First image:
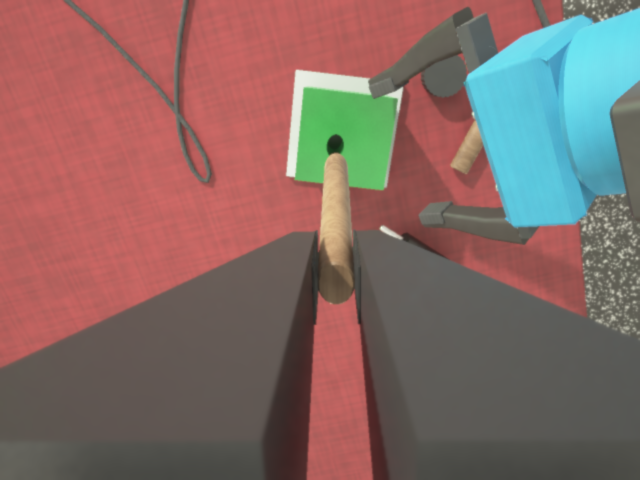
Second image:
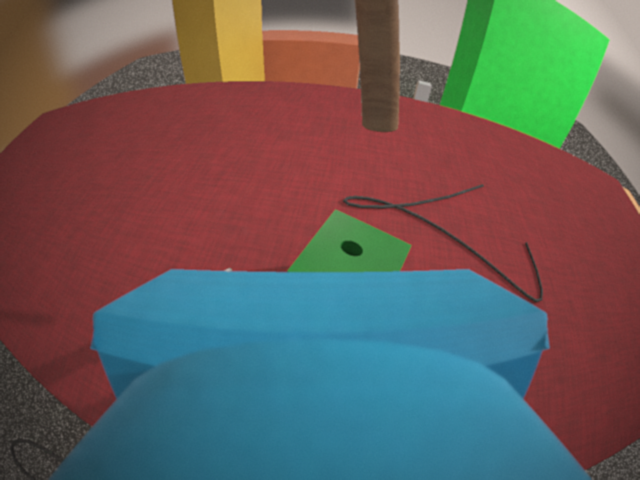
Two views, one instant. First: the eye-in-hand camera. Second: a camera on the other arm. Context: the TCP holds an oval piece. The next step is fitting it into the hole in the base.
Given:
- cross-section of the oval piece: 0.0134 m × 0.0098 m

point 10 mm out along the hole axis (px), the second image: (354, 237)

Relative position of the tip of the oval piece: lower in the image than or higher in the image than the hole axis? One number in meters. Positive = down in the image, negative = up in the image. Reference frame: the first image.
-0.001

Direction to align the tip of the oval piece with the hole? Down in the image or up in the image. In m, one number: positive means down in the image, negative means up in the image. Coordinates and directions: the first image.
0.001

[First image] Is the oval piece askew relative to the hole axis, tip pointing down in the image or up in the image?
up

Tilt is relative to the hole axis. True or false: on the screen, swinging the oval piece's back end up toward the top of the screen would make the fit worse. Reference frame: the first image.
False
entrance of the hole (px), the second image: (351, 248)
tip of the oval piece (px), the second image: (380, 127)

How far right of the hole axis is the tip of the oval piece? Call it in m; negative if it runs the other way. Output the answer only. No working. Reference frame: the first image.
0.000
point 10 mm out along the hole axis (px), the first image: (335, 148)
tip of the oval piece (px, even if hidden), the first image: (336, 168)
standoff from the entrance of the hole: 0.076 m
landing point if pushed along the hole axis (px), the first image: (335, 145)
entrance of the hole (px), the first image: (335, 146)
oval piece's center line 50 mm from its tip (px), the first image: (336, 220)
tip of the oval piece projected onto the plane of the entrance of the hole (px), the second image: (352, 248)

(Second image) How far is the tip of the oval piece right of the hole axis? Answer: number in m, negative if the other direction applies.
0.001
